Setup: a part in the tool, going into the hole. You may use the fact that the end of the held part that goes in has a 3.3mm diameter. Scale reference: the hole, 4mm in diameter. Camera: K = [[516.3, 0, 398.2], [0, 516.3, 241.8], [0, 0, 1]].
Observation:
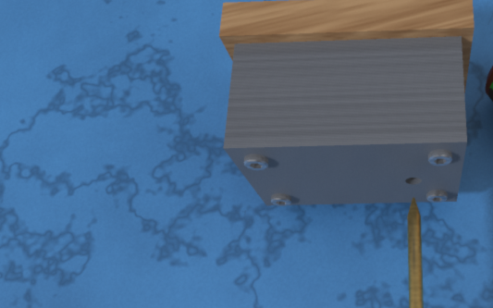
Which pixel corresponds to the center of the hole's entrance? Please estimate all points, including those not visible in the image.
[413, 180]

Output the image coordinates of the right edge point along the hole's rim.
[421, 180]

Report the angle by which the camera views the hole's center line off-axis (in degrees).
65 deg

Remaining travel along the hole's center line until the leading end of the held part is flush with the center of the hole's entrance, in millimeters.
4 mm

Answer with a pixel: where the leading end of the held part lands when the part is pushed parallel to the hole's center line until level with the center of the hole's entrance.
[413, 180]

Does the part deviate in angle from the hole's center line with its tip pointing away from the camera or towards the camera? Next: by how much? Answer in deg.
0 deg

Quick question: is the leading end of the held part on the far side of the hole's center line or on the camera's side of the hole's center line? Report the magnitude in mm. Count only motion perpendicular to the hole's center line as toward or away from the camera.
0 mm
